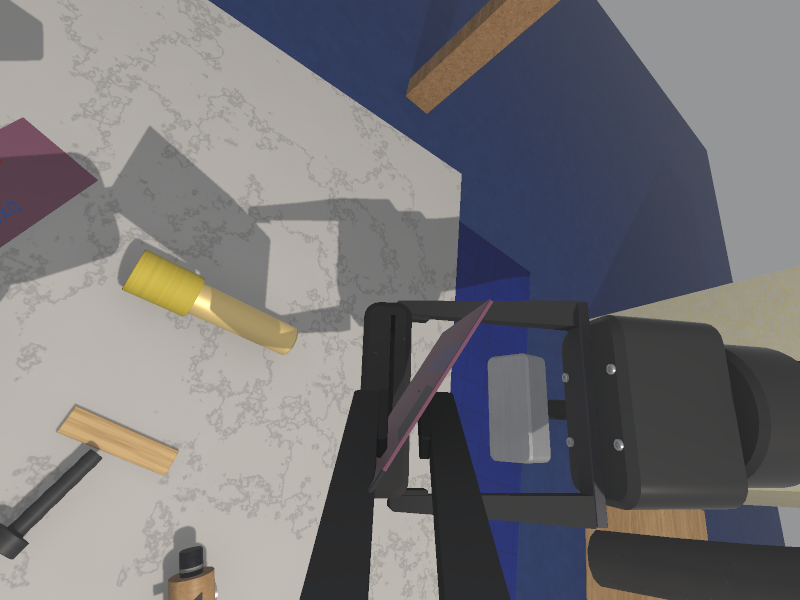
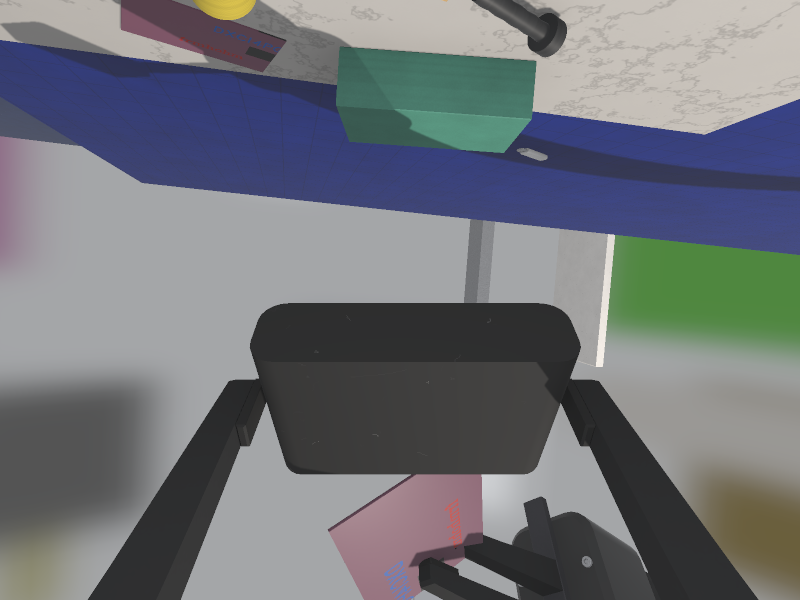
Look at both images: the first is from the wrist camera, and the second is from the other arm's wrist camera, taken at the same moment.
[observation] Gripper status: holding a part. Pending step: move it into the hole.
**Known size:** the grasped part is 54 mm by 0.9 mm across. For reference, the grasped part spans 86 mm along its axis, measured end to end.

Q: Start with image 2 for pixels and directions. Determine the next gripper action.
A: Swing the part's back end 7 degrees left, pivoting on its tip. Roll it 32 degrees counterclockwise, as seen from its back end. Shift the part 3.6 mm left and 5.6 mm away from the camera. Then guide it straight in.
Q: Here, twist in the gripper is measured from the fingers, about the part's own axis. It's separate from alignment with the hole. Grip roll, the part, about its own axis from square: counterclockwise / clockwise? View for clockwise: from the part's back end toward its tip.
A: clockwise
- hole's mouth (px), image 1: (391, 383)
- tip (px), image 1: (405, 392)
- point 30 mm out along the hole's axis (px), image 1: (391, 373)
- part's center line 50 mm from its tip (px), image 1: (411, 401)
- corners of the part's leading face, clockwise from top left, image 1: (440, 335), (442, 337), (369, 450), (367, 449)
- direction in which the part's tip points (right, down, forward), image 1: [-0.02, 0.15, 0.99]
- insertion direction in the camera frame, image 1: [-0.02, 0.28, 0.96]
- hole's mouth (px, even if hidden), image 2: (397, 454)
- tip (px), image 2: (408, 477)
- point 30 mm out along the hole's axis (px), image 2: (397, 501)
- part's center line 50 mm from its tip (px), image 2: (424, 546)
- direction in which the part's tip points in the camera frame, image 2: [-0.13, -0.76, -0.64]
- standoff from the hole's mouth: 3.0 mm
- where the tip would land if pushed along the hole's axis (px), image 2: (409, 472)
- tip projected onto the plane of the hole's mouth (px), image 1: (405, 392)
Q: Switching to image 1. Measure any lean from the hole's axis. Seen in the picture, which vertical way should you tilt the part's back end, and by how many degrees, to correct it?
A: Up, 7°
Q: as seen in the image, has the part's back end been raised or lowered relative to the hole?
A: it's been lowered.
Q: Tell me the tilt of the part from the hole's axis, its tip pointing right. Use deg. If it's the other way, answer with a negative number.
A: 0
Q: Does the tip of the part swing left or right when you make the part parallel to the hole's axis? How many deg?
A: 0 degrees
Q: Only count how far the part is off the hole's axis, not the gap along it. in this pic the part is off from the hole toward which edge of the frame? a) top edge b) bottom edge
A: b
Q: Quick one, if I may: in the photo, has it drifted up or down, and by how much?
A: Down, 3.7 mm
